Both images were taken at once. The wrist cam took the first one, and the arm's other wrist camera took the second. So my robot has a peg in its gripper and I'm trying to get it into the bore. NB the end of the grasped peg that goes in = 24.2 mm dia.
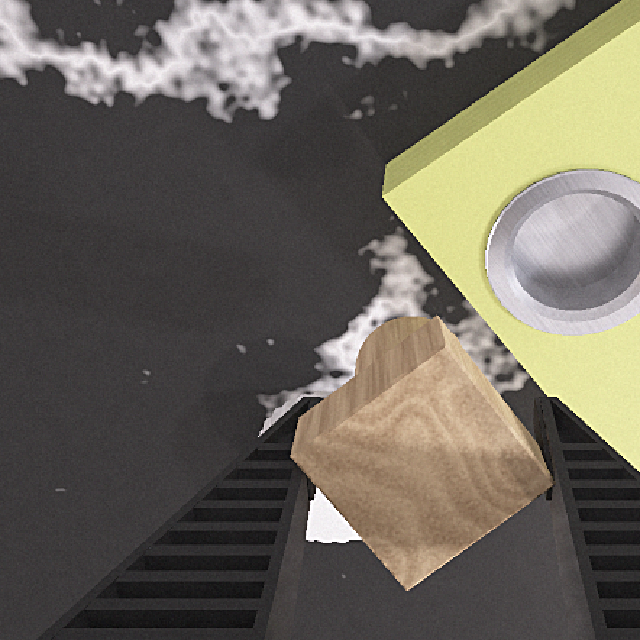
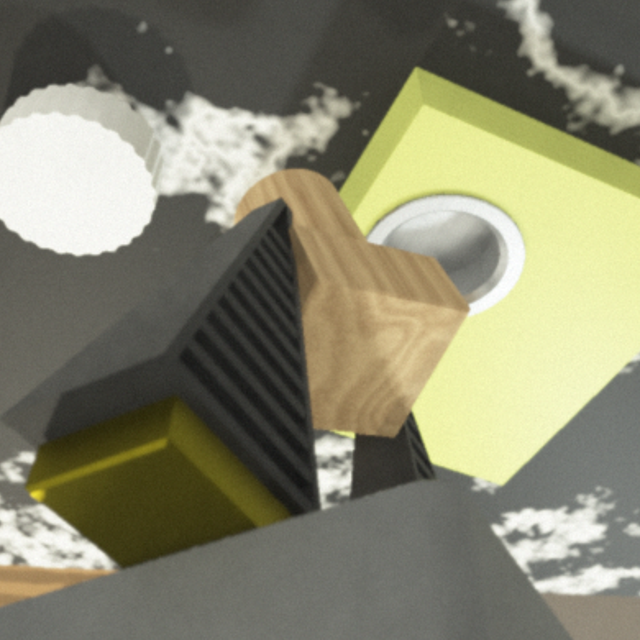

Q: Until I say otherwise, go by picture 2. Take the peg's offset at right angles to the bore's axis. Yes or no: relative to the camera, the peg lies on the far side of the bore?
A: No
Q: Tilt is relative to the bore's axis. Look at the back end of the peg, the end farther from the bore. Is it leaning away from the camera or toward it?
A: Toward it
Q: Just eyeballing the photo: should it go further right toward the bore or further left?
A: It should go further right.
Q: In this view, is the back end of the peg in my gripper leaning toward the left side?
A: No
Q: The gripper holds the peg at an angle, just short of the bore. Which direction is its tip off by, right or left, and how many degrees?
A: Left, 17.4 degrees
